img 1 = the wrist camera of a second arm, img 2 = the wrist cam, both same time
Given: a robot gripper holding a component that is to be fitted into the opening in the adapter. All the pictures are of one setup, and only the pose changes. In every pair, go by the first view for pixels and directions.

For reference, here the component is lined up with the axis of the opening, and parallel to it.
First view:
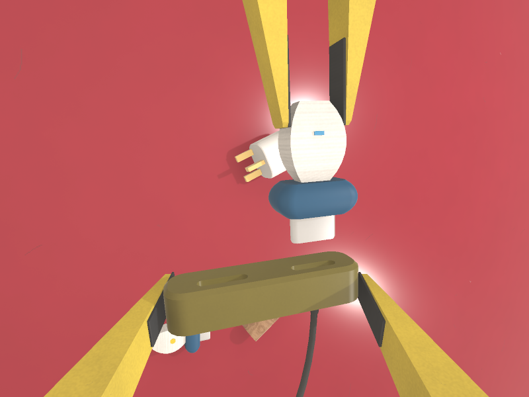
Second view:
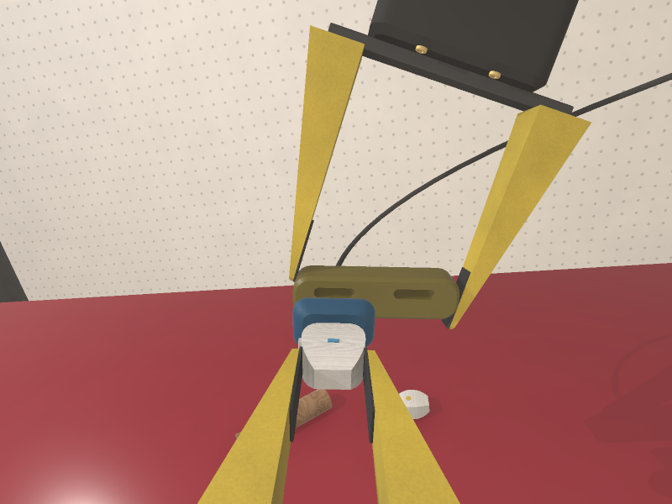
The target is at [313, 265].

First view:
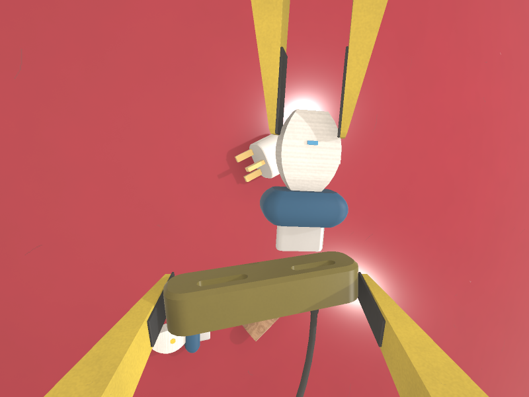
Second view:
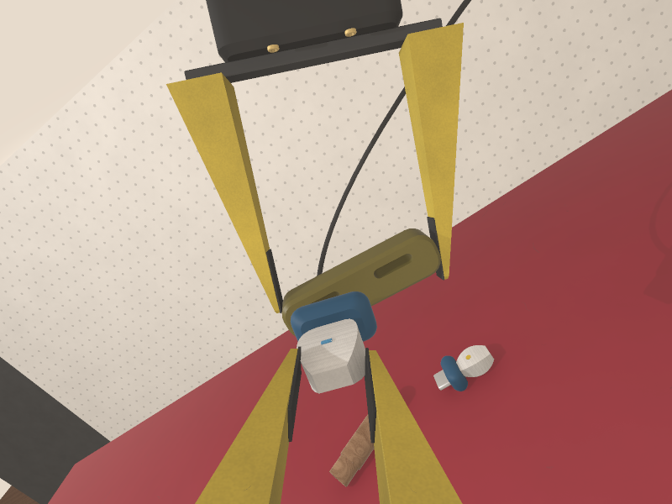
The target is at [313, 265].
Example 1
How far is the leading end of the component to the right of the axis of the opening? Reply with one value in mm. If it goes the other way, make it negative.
-6
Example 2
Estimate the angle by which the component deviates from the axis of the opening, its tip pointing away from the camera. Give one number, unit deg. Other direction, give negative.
-2
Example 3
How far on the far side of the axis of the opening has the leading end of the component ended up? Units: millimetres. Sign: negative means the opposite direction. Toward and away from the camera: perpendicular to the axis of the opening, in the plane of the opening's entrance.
-3
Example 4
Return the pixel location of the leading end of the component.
[299, 249]

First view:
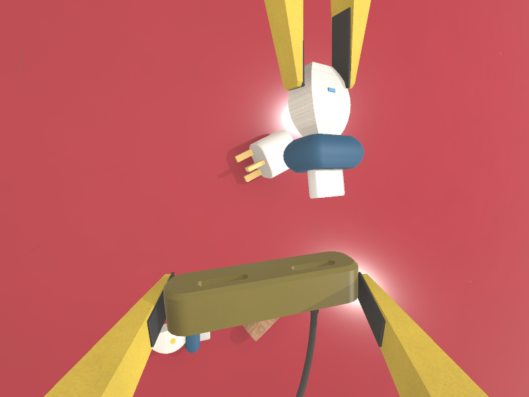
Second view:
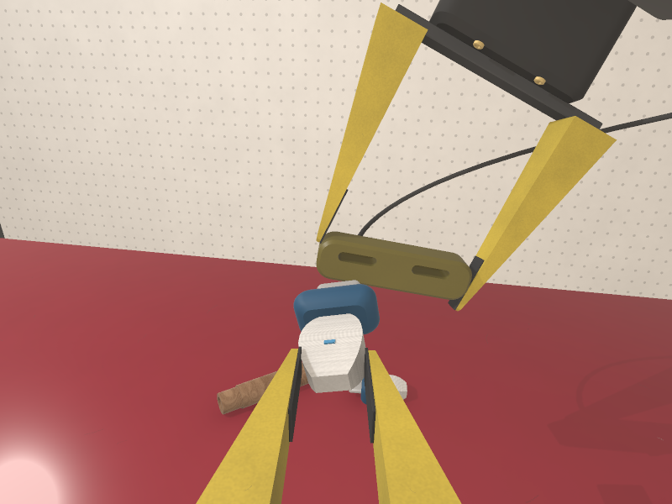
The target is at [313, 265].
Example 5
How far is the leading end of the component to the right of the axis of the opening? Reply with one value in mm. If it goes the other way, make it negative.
6
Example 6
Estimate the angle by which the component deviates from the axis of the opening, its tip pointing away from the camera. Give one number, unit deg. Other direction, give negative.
-10
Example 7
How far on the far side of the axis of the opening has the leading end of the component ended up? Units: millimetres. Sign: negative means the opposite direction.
7
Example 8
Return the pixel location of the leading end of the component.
[327, 196]

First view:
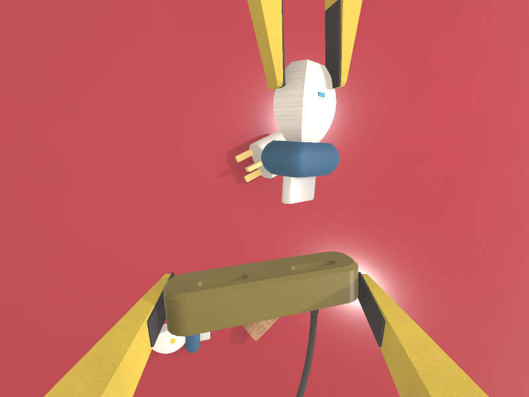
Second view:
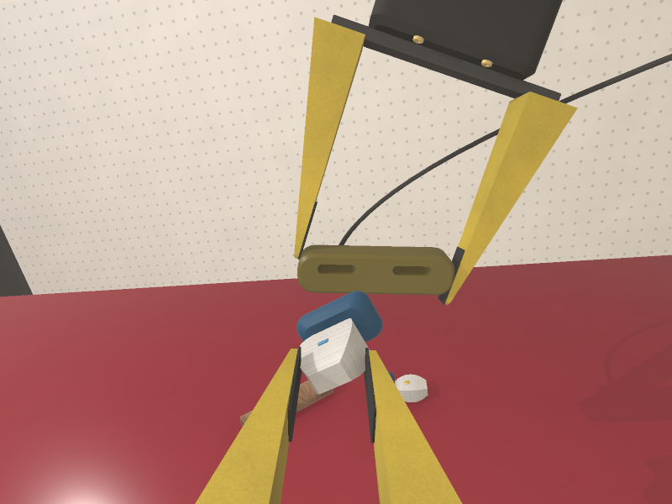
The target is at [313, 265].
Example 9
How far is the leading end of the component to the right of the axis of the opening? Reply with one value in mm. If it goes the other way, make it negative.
-6
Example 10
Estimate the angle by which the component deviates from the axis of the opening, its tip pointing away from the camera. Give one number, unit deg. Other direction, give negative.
0
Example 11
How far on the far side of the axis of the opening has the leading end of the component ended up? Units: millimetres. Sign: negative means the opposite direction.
6
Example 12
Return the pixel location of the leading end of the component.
[298, 200]

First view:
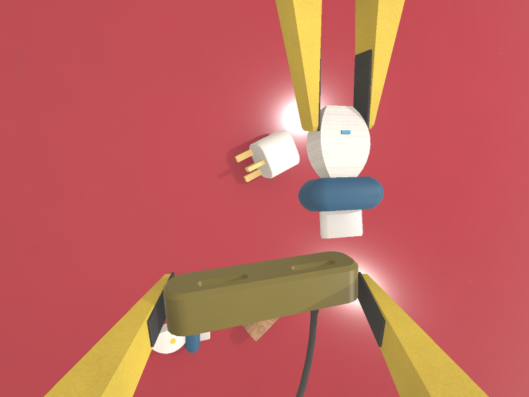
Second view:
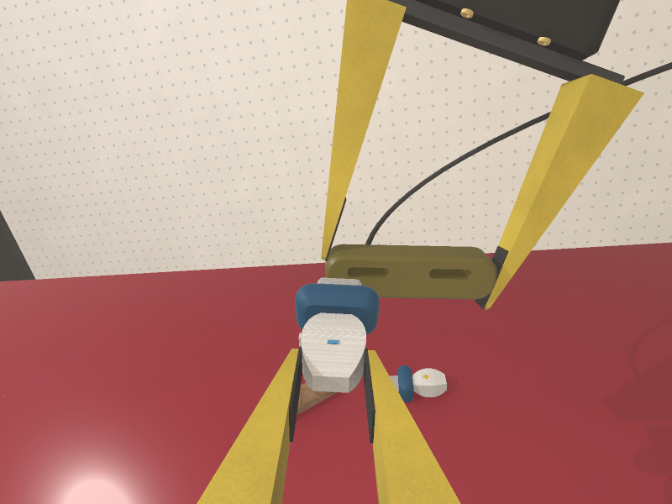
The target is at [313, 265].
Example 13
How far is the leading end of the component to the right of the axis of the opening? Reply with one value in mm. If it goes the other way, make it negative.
12
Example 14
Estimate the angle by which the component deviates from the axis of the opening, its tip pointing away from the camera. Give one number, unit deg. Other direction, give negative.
-11
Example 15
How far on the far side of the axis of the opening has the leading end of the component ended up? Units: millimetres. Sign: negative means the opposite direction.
6
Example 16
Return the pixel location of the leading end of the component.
[342, 236]
